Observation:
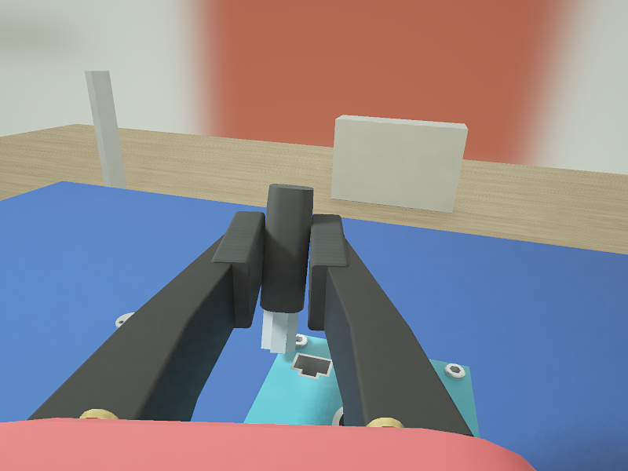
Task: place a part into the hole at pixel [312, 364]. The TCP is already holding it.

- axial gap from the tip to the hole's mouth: 5.8 mm
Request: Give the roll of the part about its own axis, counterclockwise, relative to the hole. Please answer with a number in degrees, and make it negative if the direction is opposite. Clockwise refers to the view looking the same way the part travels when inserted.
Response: 14
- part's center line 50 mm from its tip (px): (290, 203)
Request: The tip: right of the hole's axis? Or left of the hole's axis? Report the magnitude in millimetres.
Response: left, 11.9 mm
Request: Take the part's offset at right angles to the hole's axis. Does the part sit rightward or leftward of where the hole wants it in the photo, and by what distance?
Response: Leftward, 11.9 mm
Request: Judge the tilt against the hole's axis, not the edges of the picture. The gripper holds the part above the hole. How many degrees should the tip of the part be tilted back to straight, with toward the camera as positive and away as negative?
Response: -11°
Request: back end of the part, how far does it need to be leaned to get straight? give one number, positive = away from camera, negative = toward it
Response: -11°
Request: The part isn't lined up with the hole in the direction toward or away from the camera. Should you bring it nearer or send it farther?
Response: Nearer
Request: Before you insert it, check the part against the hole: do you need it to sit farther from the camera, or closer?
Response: Closer
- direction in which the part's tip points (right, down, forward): [-0.09, 0.97, 0.21]
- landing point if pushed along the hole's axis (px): (278, 359)
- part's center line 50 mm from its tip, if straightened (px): (279, 211)
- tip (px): (278, 345)
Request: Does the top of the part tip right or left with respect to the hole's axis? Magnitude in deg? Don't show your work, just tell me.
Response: right, 3 deg
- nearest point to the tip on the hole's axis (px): (312, 351)
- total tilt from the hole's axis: 12 deg
